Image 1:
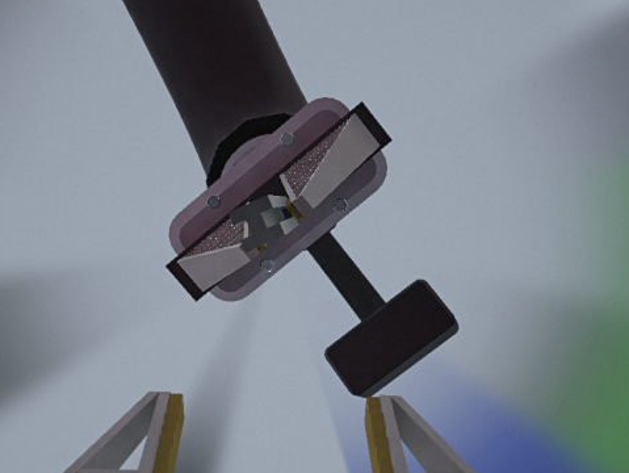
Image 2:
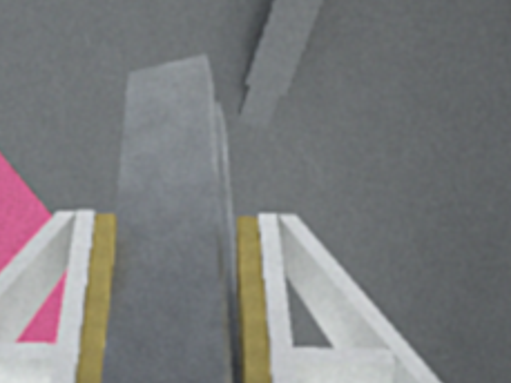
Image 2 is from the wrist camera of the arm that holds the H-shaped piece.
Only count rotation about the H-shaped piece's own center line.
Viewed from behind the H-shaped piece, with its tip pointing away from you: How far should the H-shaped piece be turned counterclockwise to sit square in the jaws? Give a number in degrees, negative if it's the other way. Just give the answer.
-15

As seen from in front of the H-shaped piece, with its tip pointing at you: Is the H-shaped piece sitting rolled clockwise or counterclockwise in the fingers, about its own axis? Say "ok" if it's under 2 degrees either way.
clockwise

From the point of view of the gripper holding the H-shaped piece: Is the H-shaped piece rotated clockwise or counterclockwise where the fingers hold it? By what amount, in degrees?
15 degrees counterclockwise

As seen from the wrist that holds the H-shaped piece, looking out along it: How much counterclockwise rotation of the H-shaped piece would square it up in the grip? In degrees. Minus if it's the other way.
-15
